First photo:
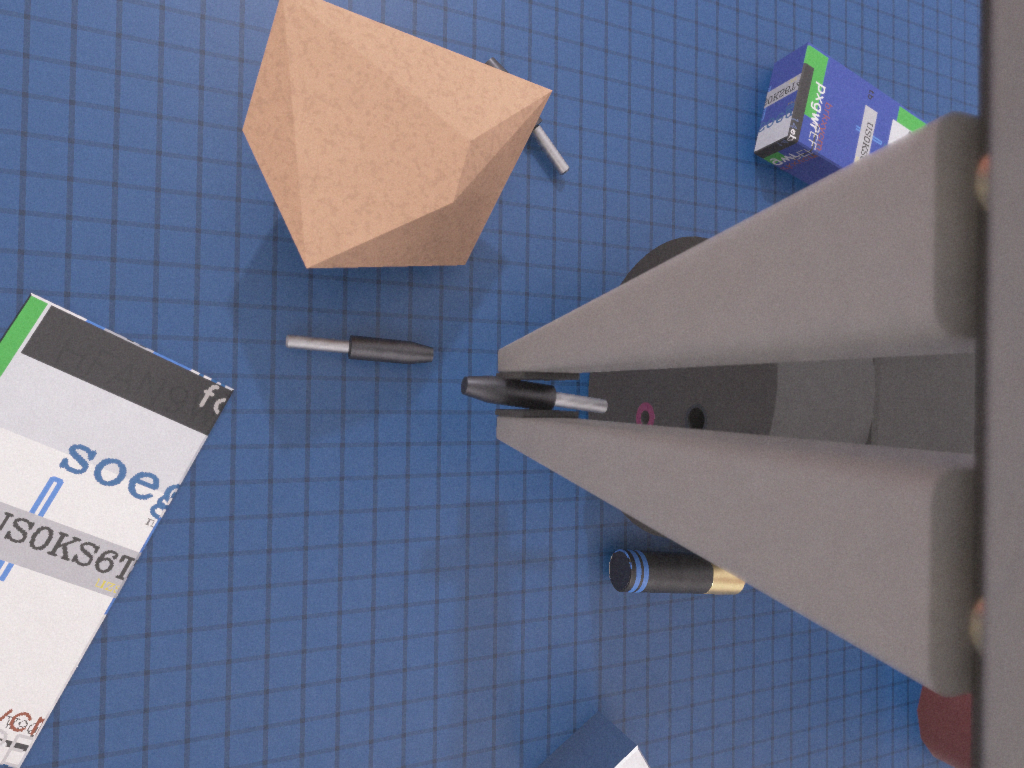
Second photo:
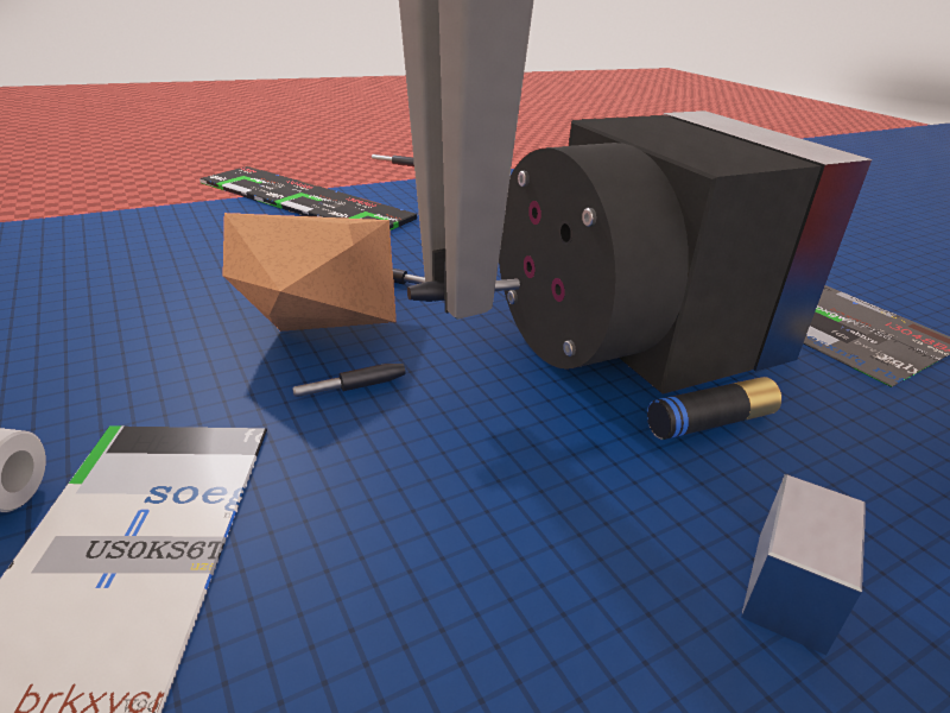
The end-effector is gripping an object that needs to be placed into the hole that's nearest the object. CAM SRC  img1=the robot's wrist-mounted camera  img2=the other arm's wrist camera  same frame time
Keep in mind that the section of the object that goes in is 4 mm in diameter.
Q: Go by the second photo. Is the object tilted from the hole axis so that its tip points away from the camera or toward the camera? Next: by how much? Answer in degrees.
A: Toward, 2°
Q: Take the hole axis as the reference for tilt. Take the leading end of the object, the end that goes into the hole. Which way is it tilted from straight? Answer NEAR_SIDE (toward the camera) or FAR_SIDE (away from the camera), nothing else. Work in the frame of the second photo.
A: NEAR_SIDE
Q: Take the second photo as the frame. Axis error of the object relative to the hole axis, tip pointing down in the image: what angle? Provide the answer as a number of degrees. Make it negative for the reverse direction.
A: 4
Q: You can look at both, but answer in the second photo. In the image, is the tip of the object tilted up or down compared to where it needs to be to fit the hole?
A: down
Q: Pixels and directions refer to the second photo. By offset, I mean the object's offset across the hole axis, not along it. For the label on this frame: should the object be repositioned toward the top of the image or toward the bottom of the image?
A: Bottom
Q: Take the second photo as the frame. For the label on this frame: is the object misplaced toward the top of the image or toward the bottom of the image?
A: Top
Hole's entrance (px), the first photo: [645, 417]
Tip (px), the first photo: [605, 406]
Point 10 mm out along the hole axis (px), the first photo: [616, 415]
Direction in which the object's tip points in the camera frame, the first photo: [0.90, 0.14, 0.42]
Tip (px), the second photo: [518, 283]
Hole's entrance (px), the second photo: [558, 289]
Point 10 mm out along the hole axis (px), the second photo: [535, 293]
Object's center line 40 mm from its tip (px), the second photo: [417, 292]
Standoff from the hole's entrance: 16.4 mm
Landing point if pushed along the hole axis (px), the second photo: [556, 277]
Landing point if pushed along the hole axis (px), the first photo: [653, 410]
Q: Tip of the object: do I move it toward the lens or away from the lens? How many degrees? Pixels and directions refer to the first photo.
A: Toward the lens, 3°
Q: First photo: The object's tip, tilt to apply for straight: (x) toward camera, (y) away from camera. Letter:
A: x
